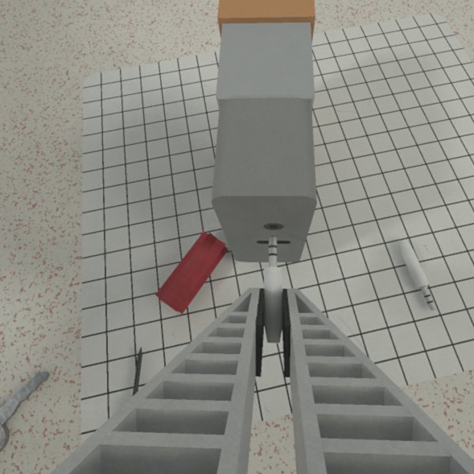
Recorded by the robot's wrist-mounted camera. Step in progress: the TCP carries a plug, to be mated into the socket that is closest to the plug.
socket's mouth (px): x=273, y=226
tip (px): x=272, y=236
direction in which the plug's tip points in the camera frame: [0.00, -0.91, 0.41]
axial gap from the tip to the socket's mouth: 0.0035 m
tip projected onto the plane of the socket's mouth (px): x=272, y=229
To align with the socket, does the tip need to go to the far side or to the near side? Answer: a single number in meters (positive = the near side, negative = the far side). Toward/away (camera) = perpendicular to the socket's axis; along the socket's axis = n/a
0.0035
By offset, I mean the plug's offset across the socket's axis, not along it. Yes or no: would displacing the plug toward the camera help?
Yes
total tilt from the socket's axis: 1 deg
